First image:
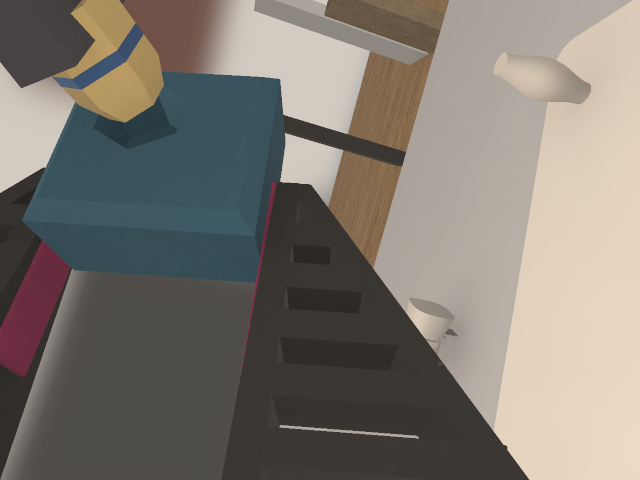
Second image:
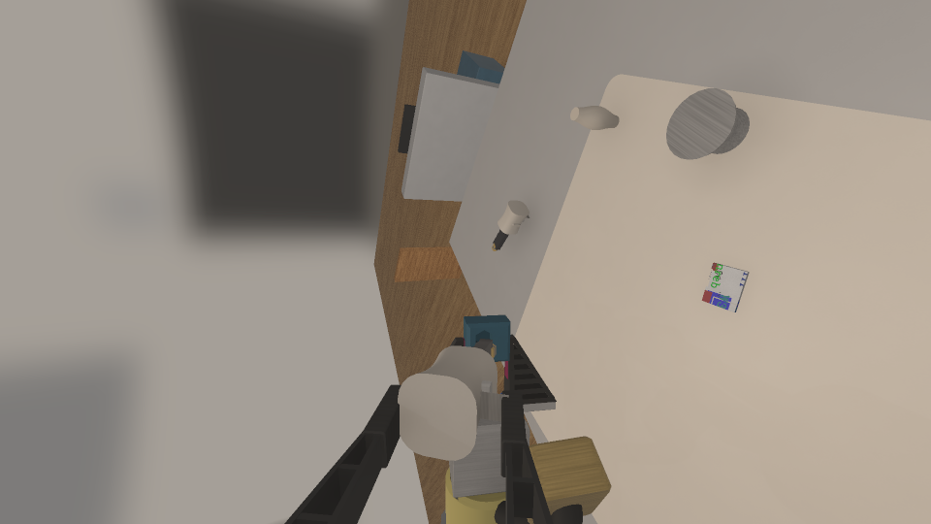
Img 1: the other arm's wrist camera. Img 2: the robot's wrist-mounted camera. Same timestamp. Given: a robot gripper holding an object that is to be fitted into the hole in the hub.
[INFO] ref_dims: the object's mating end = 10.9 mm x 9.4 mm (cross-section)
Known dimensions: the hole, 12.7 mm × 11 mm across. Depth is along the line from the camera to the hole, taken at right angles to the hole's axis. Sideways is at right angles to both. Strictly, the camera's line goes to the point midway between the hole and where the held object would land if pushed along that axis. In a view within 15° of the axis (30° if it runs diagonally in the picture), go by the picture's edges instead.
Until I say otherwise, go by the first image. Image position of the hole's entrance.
[140, 112]

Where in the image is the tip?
[136, 102]

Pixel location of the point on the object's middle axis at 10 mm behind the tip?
[73, 25]

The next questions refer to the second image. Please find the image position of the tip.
[489, 348]

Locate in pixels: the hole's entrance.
[484, 339]

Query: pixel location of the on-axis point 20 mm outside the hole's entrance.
[490, 353]

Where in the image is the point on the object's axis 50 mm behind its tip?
[467, 376]

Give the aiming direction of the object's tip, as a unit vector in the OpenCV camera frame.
[0.26, -0.03, 0.96]

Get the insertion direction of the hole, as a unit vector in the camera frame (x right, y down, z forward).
[-0.15, -0.18, 0.97]

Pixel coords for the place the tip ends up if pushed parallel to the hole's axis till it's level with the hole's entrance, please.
[487, 344]

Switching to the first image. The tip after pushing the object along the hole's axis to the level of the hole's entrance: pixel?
[150, 133]

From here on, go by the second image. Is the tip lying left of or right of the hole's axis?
Right

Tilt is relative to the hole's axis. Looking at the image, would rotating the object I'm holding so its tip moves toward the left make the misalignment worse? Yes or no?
No

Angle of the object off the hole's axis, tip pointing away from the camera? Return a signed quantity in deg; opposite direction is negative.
+18

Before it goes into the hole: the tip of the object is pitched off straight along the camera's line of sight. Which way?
Away from the lens

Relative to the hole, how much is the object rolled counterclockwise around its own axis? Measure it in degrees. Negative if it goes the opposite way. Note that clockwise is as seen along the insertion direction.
0

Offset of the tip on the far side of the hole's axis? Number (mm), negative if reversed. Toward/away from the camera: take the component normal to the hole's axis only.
+4.1

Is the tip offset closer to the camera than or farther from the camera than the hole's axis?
Farther
